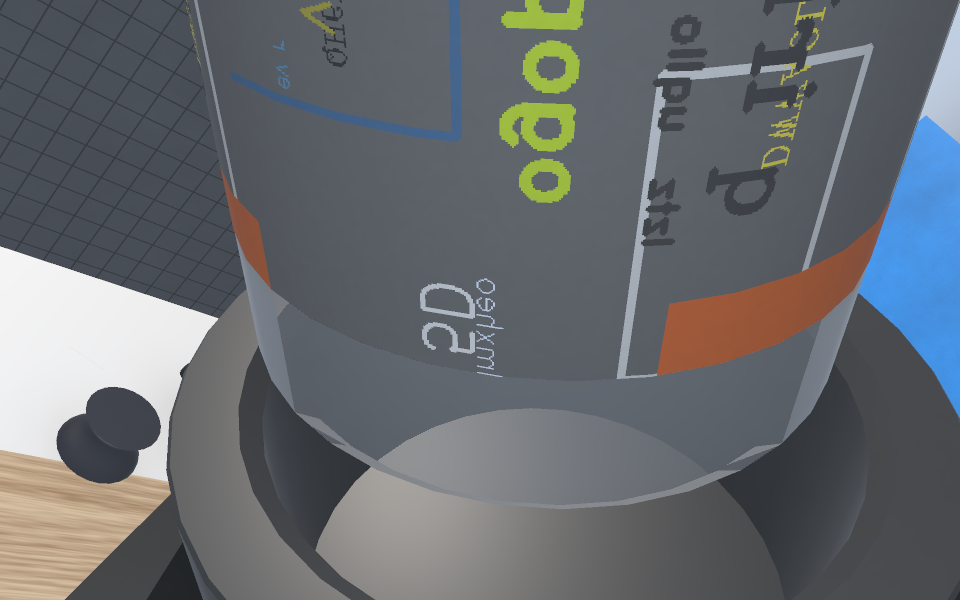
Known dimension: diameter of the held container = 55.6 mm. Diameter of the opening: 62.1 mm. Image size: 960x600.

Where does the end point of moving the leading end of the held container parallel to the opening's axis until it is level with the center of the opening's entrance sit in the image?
(536, 358)

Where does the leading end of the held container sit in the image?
(539, 303)

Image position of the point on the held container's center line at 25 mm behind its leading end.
(552, 62)

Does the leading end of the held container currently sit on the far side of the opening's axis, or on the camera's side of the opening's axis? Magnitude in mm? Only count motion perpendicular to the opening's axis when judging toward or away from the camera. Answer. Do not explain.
Far side, 1.5 mm

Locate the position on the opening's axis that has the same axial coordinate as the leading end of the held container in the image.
(563, 313)

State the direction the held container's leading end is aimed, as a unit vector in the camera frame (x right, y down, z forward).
[0.00, 0.81, 0.59]

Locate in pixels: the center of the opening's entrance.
(559, 369)

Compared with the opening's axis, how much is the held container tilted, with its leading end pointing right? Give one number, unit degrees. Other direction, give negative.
0

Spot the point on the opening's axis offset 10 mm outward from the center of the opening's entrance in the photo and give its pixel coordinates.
(565, 292)

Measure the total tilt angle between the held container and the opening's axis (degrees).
0°
